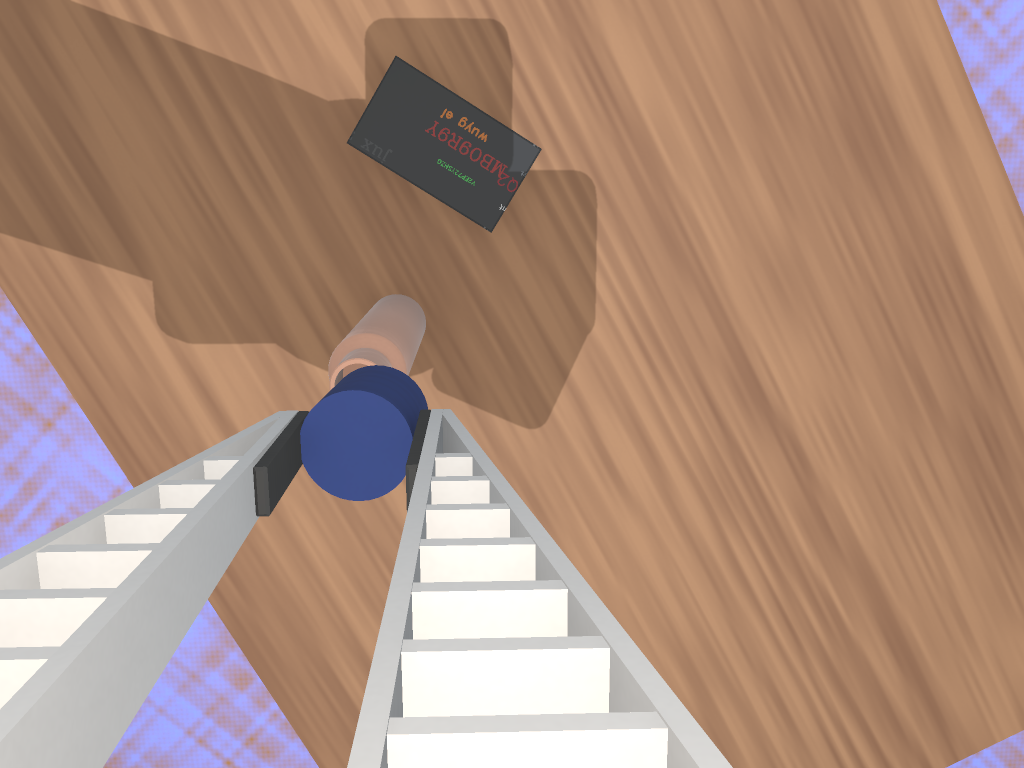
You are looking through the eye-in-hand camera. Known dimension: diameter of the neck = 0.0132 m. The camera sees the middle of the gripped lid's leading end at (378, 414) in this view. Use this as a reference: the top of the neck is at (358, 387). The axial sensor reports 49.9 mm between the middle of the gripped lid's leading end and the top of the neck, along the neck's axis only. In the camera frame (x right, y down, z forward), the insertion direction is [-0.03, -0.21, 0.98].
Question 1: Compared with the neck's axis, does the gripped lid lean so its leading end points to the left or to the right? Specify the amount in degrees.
4 deg right
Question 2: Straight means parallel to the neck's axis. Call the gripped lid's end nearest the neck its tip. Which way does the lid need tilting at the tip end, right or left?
Left
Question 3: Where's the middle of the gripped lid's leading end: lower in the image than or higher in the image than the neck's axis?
higher
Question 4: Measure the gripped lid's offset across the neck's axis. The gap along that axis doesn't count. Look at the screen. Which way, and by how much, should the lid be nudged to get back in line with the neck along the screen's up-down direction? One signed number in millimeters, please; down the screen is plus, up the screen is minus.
+5.7 mm
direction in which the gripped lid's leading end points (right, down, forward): [0.03, -0.21, 0.98]
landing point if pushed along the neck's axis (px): (402, 361)
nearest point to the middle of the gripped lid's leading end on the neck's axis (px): (322, 447)
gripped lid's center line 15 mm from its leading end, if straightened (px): (368, 437)
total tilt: 4 deg
